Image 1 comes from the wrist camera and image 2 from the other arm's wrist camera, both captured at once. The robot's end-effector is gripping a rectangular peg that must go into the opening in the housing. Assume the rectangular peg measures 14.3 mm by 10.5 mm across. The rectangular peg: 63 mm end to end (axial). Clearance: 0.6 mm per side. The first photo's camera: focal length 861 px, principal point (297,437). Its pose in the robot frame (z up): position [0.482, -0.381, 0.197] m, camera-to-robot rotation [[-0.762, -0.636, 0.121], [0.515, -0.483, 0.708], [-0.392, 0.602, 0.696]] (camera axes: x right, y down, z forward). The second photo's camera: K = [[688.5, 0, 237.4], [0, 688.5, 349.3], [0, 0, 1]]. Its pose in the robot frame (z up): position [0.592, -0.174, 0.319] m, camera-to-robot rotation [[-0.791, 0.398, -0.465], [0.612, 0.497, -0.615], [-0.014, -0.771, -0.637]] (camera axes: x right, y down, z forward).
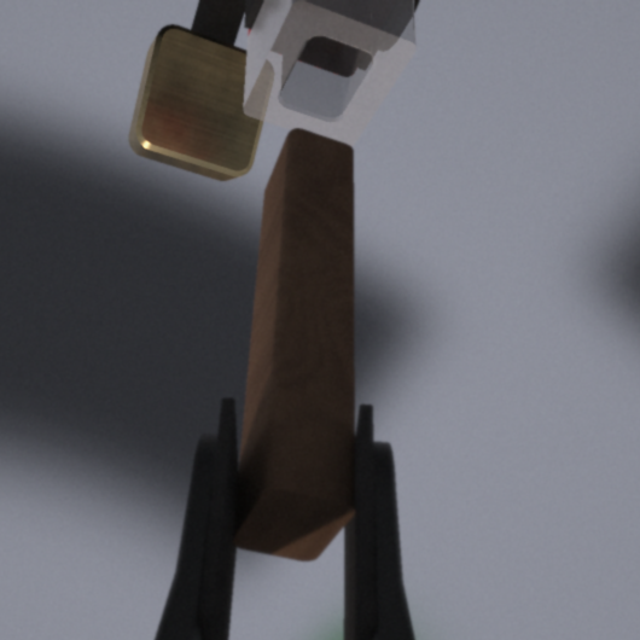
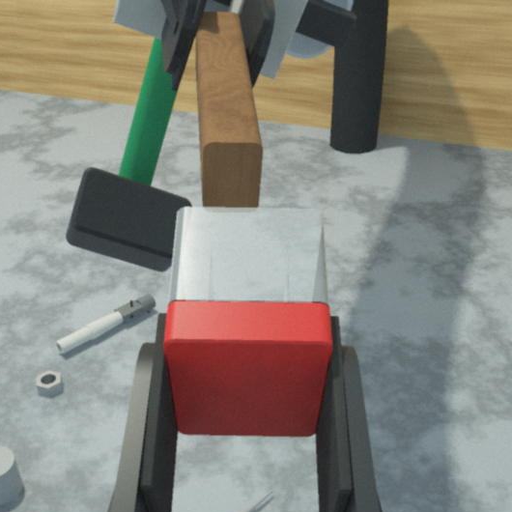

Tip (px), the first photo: (307,173)
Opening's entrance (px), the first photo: (325,81)
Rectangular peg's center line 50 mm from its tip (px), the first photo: (295,436)
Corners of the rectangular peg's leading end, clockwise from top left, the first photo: (291,124), (357,147), (323,217), (261,198)
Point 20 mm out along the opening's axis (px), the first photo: (324,174)
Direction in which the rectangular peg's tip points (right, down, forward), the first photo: [0.04, -0.81, 0.58]
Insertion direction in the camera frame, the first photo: [0.02, -0.91, 0.42]
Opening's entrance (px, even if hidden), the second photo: (249,266)
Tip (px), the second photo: (231,178)
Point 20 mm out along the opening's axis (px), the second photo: (250,181)
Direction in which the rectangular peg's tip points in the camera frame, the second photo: [0.06, 0.71, -0.70]
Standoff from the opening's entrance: 22 mm
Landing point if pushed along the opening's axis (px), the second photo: (228,271)
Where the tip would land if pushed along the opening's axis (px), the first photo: (310,68)
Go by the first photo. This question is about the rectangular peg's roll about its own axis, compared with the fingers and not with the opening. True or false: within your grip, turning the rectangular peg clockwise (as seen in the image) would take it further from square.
True
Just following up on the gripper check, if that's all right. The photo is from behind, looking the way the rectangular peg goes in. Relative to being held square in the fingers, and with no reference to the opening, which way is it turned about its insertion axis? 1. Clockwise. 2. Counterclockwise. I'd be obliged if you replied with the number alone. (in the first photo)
1
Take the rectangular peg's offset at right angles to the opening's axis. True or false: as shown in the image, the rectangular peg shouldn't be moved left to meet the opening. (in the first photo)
True
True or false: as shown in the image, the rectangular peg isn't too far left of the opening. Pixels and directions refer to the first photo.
False
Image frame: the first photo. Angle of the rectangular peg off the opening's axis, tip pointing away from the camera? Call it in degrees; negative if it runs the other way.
+10.9
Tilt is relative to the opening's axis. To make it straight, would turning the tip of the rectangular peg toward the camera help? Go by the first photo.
Yes
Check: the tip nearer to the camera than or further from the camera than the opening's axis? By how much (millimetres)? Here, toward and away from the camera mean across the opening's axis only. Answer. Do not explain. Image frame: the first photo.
Nearer, 3 mm
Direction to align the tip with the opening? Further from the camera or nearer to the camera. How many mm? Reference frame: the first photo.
Further, 3 mm
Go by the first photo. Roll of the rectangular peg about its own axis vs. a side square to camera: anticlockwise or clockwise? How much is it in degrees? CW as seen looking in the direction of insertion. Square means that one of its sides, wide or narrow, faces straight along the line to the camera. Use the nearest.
Clockwise, 18.2 degrees
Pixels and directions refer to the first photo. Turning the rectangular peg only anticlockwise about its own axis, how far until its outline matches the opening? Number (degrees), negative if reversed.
-3.1
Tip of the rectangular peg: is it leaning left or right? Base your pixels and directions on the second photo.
Right.
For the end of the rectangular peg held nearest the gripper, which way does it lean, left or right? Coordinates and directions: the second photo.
left
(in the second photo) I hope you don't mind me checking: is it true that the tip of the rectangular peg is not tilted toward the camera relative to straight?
No
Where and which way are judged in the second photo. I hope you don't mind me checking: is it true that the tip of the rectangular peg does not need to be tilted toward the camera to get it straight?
Yes
